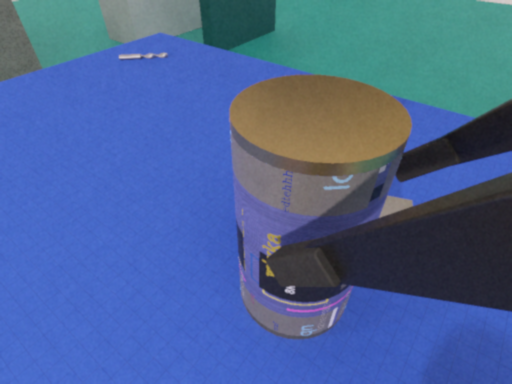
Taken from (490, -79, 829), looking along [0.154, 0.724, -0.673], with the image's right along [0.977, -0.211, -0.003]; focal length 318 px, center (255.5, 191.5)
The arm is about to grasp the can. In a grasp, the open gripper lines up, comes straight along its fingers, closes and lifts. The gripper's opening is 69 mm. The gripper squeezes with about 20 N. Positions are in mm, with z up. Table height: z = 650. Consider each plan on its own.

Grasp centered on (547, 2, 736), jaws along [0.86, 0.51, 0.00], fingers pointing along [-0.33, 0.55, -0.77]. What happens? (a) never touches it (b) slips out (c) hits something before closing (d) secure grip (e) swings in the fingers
b

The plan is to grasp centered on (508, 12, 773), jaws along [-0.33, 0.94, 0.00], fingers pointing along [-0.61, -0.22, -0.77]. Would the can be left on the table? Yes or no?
Yes
